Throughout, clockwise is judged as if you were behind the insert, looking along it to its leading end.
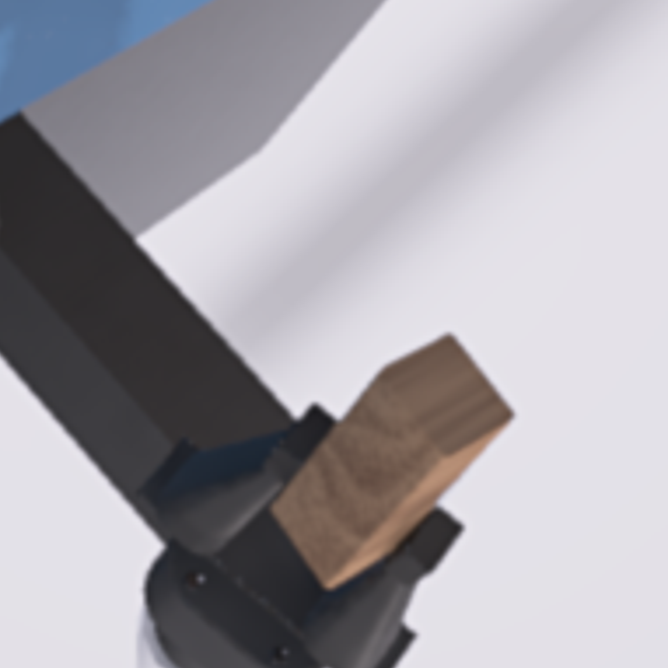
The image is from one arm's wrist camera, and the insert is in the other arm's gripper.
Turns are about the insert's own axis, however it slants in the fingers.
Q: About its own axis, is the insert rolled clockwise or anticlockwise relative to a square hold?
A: anticlockwise
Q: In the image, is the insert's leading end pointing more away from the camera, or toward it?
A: toward
